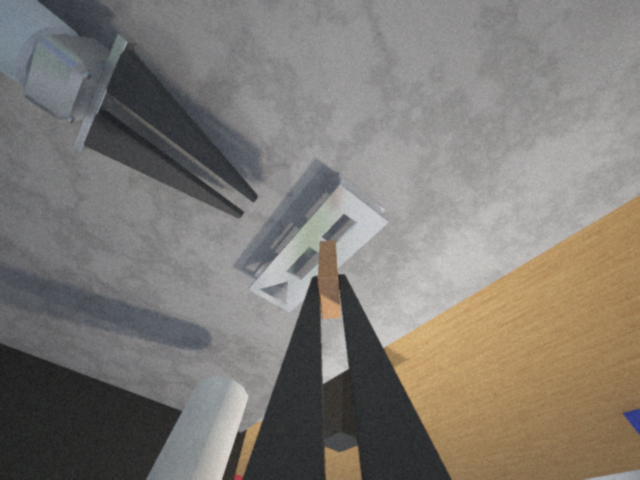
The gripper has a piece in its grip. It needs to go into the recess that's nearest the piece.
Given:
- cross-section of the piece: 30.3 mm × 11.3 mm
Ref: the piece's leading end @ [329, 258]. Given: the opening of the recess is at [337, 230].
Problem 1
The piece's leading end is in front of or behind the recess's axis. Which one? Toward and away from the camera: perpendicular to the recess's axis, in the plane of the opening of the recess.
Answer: in front
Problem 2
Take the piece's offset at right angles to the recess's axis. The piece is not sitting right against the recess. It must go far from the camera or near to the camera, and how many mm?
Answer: Far from the camera, by 7 mm.
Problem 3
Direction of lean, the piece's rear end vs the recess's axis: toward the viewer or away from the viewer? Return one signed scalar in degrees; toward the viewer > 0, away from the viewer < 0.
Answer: 7.6
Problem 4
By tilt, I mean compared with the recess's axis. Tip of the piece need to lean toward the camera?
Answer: Yes
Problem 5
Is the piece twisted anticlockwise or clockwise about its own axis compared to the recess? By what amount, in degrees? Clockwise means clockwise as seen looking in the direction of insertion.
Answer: anticlockwise, 42.5°
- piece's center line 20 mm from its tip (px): [329, 274]
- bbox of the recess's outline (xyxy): [321, 214, 355, 245]
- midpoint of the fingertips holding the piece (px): [328, 279]
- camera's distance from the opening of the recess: 24.1 cm
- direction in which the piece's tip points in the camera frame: [0.03, -0.45, 0.89]
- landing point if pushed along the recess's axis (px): [331, 223]
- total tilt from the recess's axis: 8.0°
